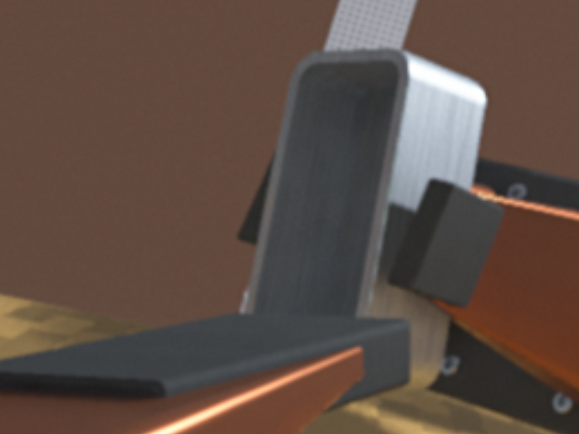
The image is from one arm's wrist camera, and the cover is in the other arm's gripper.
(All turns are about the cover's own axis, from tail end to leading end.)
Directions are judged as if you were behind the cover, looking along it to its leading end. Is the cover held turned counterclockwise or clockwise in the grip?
Clockwise
